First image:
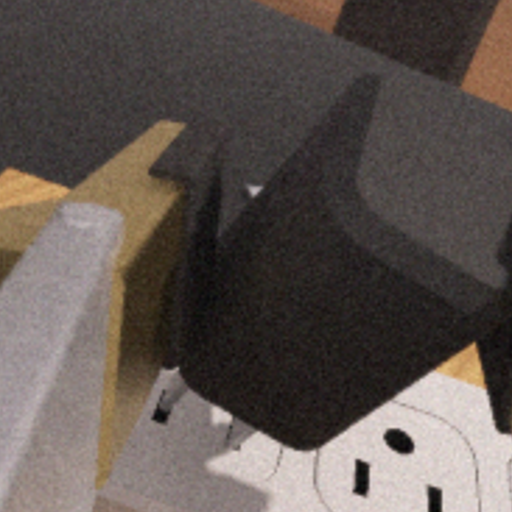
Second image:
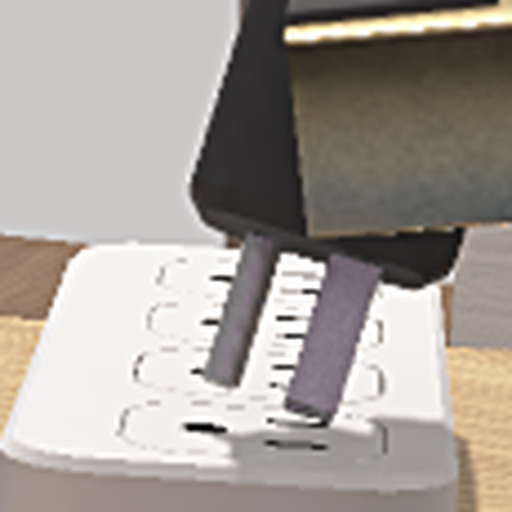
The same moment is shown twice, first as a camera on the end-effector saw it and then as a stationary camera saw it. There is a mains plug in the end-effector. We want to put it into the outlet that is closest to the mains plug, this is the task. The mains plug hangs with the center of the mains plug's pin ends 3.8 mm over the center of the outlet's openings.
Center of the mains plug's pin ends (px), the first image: [210, 387]
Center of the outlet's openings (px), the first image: [207, 398]
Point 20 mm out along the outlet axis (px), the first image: [238, 311]
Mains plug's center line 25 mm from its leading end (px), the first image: [284, 319]
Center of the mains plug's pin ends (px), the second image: [266, 400]
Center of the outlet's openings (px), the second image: [253, 431]
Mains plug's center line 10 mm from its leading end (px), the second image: [292, 320]
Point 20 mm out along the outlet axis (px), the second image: [263, 265]
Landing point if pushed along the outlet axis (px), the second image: [264, 432]
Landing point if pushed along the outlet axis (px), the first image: [205, 403]
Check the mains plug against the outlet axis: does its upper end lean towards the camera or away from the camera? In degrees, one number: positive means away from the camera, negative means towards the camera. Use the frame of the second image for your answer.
16
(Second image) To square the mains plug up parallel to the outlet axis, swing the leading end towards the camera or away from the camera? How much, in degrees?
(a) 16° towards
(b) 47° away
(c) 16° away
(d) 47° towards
c
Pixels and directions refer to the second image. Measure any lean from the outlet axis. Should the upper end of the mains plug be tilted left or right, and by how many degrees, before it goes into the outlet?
Left, 14 degrees
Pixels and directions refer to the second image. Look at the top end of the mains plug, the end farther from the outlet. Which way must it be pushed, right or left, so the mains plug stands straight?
Left
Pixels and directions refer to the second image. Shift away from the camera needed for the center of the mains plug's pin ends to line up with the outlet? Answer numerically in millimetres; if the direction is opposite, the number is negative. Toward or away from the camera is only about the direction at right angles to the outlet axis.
0.1
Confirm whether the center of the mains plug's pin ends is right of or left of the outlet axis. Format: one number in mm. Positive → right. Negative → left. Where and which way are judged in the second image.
1.4
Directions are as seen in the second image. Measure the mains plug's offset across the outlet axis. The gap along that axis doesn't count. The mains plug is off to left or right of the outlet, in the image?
Right
